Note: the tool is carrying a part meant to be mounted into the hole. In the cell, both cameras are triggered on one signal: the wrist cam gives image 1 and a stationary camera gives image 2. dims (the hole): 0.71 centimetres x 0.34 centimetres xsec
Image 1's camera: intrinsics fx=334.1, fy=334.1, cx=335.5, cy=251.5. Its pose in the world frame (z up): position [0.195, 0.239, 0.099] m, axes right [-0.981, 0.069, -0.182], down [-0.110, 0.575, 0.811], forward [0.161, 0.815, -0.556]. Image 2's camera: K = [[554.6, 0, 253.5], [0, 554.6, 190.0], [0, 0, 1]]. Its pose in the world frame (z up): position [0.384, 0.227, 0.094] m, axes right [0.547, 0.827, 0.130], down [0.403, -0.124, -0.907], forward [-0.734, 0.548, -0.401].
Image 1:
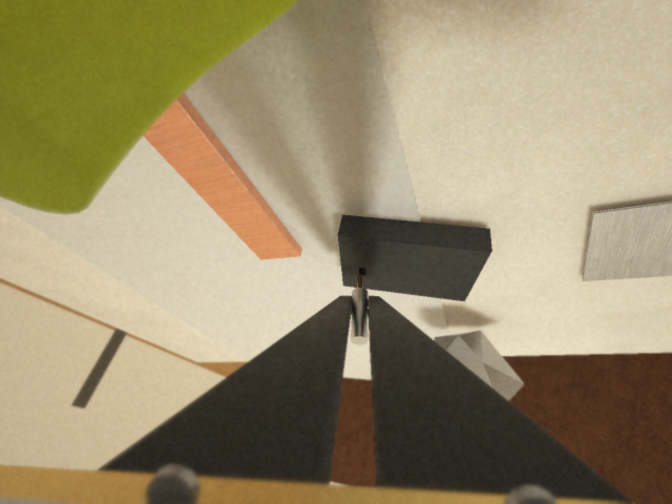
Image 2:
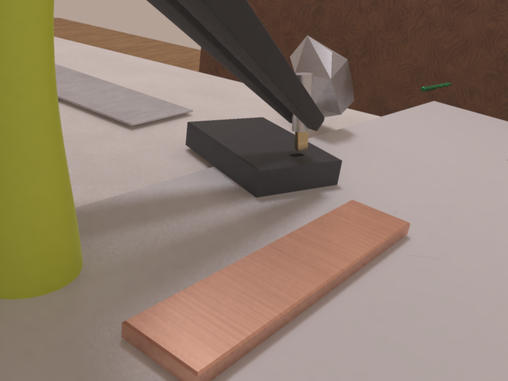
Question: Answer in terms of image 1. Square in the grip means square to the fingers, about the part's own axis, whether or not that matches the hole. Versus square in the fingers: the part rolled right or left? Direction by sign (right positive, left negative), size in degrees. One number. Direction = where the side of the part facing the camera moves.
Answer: 0

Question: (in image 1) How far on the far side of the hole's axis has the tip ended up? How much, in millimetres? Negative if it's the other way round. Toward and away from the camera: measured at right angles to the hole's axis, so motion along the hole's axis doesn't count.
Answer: 1.4

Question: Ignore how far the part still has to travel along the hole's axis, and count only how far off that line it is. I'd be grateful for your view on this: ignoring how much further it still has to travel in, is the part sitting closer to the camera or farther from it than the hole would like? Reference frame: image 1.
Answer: farther

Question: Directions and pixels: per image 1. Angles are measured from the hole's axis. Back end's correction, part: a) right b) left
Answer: b

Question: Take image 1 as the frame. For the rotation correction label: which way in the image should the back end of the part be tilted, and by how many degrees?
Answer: Left, 7°

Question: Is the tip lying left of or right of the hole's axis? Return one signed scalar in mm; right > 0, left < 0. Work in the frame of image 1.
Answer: -0.8

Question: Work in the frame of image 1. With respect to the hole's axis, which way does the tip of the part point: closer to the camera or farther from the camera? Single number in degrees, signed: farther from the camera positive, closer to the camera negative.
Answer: 5

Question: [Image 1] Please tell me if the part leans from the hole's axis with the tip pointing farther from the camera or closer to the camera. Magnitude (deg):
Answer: 5° farther

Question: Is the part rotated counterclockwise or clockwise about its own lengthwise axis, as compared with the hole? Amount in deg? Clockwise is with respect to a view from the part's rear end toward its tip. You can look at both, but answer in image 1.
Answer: 0°
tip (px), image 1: [360, 277]
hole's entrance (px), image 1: [362, 271]
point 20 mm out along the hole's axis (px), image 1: [356, 307]
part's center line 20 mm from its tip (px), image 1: [359, 313]
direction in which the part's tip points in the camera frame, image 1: [0.05, -0.78, 0.63]
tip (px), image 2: [301, 149]
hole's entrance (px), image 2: [296, 155]
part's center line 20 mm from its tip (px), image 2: [302, 104]
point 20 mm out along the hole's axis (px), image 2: [304, 111]
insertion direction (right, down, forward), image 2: [-0.13, 0.91, 0.40]
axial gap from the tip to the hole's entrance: 2.7 mm
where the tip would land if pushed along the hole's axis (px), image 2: [300, 155]
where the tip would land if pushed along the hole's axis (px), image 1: [360, 272]

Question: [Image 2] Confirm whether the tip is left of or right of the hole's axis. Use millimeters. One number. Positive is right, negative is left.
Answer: 1.6
